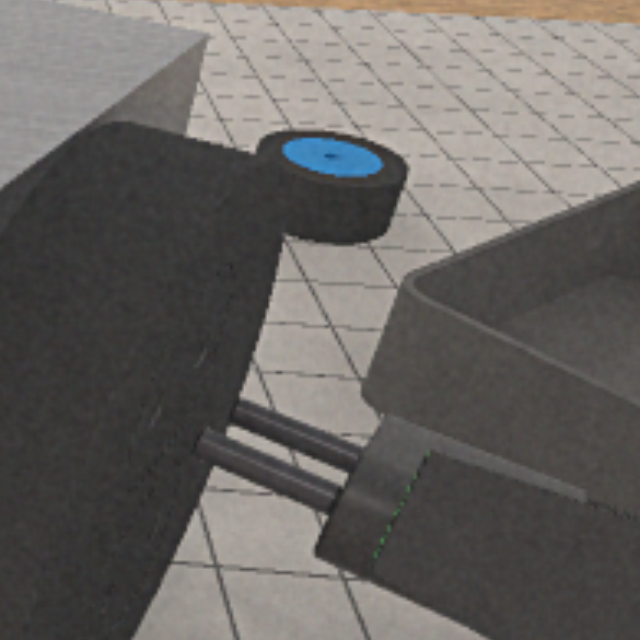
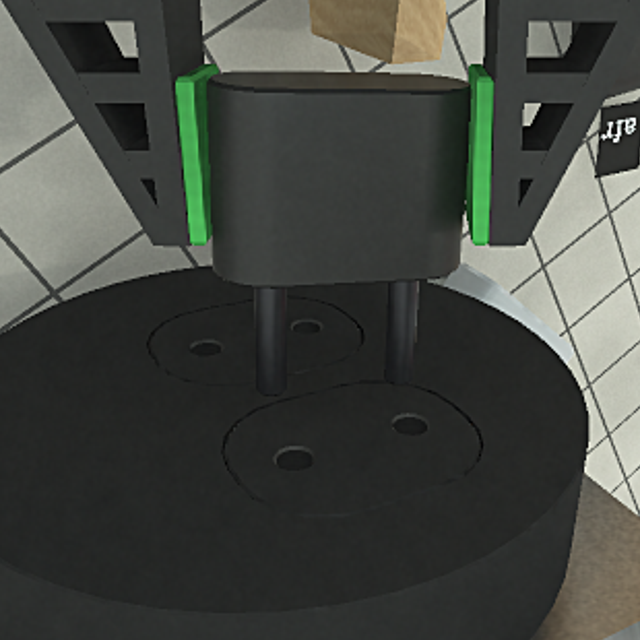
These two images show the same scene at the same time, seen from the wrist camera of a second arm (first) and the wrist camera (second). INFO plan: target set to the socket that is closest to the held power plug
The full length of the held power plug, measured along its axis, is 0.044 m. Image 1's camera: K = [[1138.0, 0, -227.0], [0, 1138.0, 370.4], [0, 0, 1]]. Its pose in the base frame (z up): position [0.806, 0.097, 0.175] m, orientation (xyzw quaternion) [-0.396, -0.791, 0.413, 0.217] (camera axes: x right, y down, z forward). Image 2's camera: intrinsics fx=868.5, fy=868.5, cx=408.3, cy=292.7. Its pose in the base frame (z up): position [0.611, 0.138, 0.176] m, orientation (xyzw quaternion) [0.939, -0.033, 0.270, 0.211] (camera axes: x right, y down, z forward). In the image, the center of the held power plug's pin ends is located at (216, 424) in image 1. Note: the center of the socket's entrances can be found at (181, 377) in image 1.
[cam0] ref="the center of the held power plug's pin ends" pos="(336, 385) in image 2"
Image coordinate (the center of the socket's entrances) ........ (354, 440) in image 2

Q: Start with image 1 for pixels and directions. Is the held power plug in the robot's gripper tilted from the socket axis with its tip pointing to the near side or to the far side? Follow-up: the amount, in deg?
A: near side, 0.1°
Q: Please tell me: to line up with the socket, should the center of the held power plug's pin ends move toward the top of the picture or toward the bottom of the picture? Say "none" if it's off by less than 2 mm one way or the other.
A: up
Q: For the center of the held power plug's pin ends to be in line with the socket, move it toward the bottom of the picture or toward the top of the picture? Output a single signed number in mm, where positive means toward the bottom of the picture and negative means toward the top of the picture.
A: -5
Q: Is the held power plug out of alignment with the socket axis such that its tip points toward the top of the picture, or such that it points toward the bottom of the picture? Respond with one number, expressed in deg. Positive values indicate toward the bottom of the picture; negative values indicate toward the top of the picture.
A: -2.7
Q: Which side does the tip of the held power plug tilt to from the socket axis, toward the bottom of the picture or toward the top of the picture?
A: up
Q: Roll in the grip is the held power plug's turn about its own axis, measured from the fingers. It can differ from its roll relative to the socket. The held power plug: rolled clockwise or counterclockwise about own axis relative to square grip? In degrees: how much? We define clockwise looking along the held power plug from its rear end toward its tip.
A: counterclockwise, 15.8°
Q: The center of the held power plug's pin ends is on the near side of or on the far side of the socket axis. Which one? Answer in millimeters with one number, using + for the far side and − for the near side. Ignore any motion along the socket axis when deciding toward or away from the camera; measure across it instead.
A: 3
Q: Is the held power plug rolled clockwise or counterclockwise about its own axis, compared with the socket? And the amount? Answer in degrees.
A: clockwise, 15.8°
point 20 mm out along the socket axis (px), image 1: (326, 429)
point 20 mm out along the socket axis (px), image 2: (358, 317)
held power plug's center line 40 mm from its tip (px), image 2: (343, 112)
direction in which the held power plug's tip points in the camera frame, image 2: [-0.05, 0.93, 0.37]
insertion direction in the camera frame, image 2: [-0.05, 0.91, 0.41]
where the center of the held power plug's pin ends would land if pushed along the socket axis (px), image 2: (335, 421)
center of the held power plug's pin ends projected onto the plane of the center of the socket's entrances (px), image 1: (173, 408)
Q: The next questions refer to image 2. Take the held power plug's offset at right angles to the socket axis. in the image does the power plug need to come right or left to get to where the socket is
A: right
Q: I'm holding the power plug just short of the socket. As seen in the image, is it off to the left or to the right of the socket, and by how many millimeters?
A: To the left, 3 mm
